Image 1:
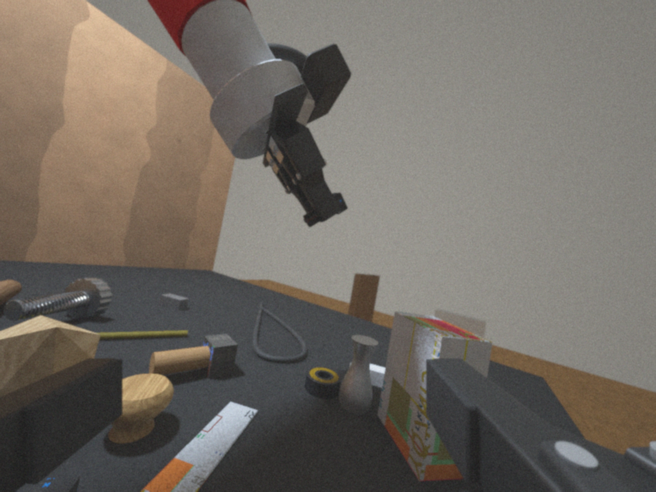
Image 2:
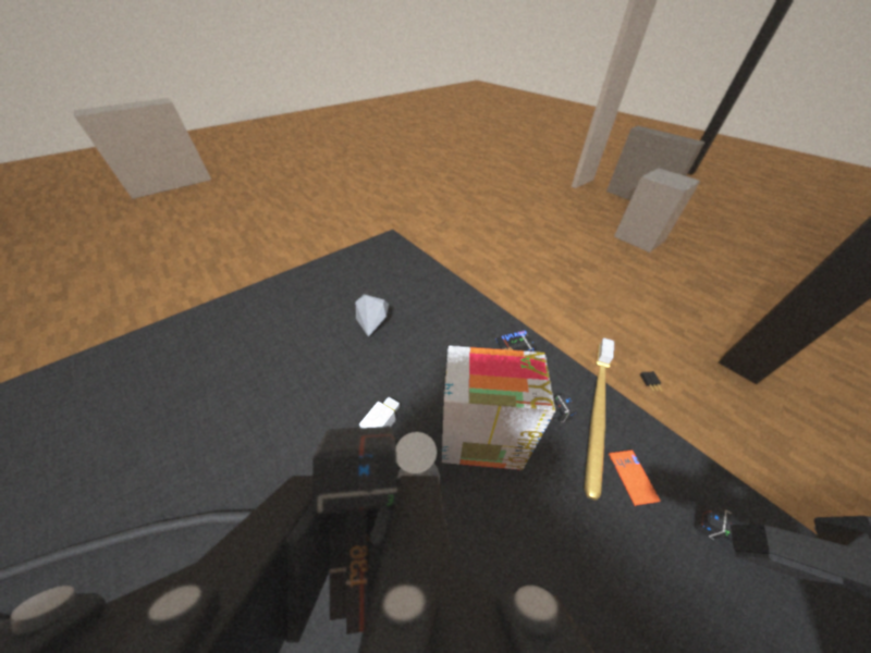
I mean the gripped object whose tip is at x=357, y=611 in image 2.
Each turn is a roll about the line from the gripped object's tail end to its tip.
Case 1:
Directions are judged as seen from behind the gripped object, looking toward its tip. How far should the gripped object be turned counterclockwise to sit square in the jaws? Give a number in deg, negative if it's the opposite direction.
-10.3
